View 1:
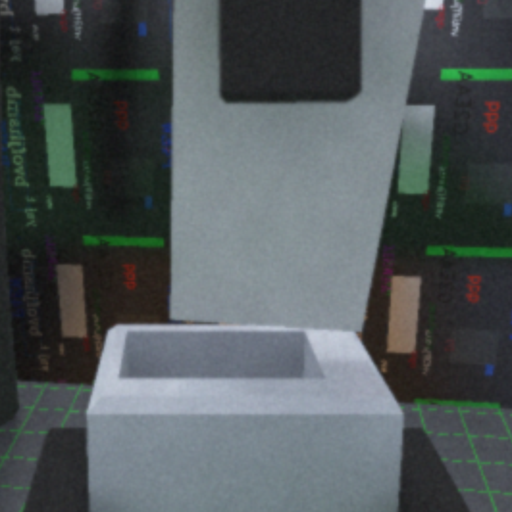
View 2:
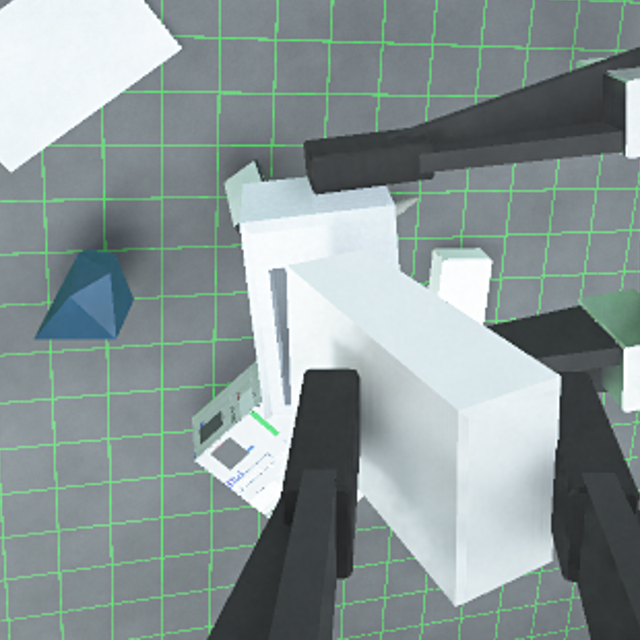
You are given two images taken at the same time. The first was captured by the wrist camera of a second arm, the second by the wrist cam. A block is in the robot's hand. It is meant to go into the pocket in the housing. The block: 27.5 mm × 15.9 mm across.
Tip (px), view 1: (264, 294)
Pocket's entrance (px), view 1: (218, 353)
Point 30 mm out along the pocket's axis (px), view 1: (220, 166)
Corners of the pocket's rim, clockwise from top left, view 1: (127, 330), (304, 330), (325, 379), (117, 379)
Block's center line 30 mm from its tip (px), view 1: (280, 122)
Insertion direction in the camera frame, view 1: [0.00, 0.98, 0.19]
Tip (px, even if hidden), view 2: (326, 325)
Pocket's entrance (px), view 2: (323, 333)
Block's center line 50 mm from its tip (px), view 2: (488, 472)
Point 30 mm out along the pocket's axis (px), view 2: (336, 423)
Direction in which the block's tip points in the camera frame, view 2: [-0.50, -0.19, 0.85]
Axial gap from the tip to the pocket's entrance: 9.8 mm
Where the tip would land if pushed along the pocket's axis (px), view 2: (323, 301)
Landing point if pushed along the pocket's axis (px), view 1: (262, 354)
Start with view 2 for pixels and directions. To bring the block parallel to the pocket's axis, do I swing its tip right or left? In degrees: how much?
Right, 21 deg
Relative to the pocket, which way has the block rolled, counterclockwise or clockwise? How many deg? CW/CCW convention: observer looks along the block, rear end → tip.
Clockwise, 4 deg
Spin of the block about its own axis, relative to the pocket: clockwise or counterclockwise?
Clockwise
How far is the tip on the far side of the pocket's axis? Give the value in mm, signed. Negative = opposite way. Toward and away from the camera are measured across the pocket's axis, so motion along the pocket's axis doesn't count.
-6.9
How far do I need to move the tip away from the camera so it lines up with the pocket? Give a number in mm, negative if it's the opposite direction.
6.9
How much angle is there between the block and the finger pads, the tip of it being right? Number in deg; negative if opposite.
-30
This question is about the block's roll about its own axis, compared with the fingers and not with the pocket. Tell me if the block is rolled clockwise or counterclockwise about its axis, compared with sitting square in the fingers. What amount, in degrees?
Counterclockwise, 1 deg
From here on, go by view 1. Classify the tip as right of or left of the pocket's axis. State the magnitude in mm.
Right, 6.9 mm
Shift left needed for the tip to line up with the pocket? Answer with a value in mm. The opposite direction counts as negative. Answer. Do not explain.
6.9
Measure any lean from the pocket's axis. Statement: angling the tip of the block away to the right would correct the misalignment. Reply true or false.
true
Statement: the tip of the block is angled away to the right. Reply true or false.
false
